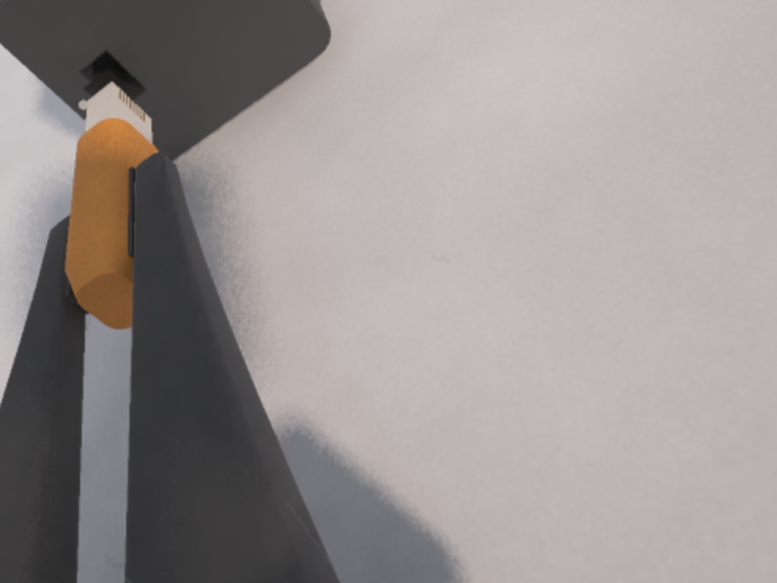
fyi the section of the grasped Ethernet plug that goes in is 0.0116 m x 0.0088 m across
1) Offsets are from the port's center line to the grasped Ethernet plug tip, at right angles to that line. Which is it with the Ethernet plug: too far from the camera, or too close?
Too far from the camera, 1.3 mm.

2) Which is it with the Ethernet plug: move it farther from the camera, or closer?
Move it closer to the camera, 1.3 mm.

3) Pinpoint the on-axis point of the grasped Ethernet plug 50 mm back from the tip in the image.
x=115, y=281

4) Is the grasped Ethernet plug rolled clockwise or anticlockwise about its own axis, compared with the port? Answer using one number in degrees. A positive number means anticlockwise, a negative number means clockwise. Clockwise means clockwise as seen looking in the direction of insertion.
0.0

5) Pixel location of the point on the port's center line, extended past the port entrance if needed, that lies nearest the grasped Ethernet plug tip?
x=112, y=103

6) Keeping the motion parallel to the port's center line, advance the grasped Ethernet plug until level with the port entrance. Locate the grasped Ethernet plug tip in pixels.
x=120, y=86

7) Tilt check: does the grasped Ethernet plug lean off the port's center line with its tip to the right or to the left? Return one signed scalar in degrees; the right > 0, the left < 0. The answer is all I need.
0.0

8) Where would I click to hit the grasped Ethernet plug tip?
x=119, y=109

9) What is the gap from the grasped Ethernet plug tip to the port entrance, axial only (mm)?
9.1 mm

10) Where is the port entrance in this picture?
x=113, y=80

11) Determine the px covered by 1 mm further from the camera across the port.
4.2
